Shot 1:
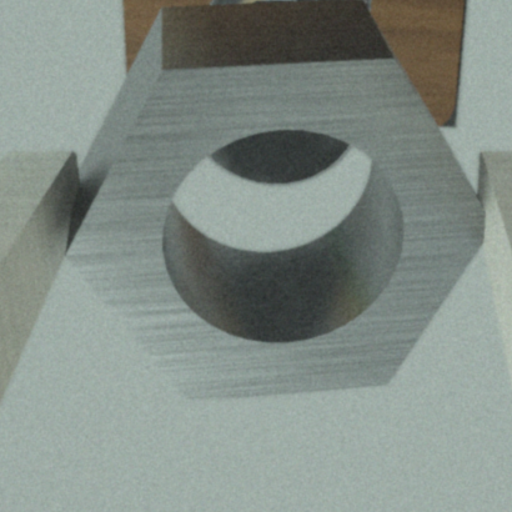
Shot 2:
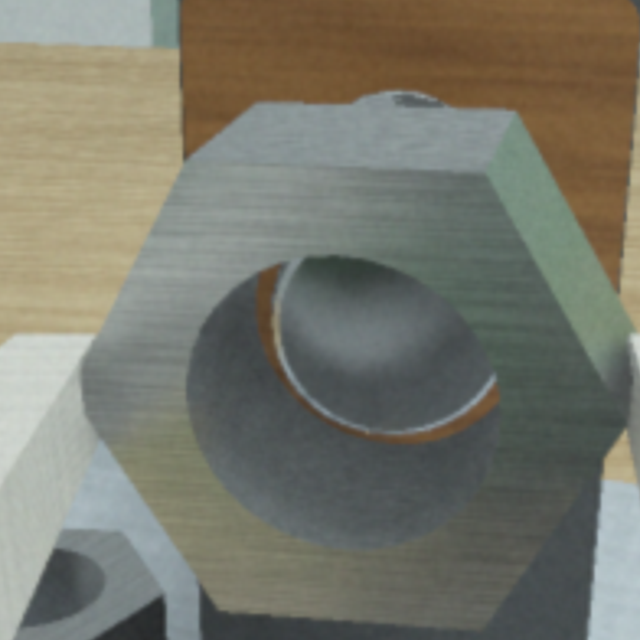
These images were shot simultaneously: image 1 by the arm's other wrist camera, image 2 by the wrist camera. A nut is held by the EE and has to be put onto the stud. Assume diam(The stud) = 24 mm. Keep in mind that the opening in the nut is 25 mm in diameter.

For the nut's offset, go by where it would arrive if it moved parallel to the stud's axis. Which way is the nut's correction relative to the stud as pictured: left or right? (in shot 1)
Left
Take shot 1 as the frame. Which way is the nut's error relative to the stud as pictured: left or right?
Right
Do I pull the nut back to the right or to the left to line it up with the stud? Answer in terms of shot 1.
left
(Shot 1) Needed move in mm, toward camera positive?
3.8 mm
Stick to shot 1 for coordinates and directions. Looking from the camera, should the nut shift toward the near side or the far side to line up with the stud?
Near side
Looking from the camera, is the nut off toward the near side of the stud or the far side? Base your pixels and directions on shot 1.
Far side
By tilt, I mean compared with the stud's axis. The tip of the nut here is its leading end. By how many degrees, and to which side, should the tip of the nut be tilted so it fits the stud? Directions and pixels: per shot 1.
9.5° to the right
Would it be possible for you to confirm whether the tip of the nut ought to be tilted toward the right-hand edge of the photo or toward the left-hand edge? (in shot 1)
It ought to be tilted toward the right-hand edge.
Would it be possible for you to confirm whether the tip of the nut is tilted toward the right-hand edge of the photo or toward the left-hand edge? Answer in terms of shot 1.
It is tilted toward the left-hand edge.
